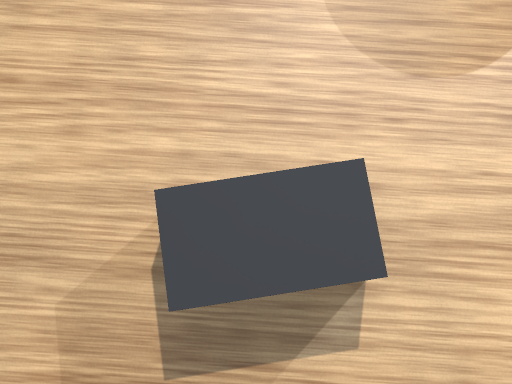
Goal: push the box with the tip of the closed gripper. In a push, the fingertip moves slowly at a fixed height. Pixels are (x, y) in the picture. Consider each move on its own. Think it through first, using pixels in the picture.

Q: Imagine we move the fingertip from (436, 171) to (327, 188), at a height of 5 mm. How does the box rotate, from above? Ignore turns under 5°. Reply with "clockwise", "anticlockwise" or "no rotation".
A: Center of mass: (267, 238)
Looking along the push, its line passes 17 mm right of the center of mass.
Pushing on the right turns it counterclockwise.
Answer: anticlockwise

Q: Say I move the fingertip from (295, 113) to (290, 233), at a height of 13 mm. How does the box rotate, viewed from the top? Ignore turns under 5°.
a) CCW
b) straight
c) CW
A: Center of mass: (267, 238)
Looking along the push, its line passes 8 mm left of the center of mass.
Pushing on the left turns it clockwise.
Answer: c

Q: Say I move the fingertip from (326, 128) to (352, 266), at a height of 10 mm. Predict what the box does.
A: Center of mass: (267, 238)
Looking along the push, its line passes 28 mm left of the center of mass.
Pushing on the left turns it clockwise.
Answer: It slides, and turns clockwise by about 50° (seen from above).
